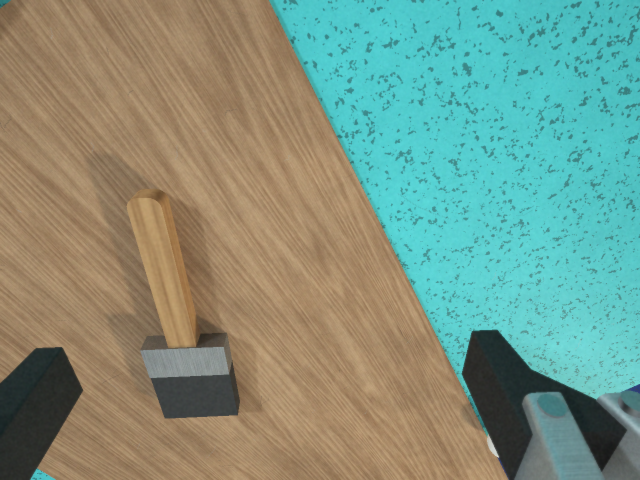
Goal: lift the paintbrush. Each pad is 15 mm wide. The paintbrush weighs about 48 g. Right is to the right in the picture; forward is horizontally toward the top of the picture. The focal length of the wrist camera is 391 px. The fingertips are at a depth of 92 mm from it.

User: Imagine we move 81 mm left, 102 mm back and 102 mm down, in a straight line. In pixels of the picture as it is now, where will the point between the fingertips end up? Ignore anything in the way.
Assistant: (156, 354)

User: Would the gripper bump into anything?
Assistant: No
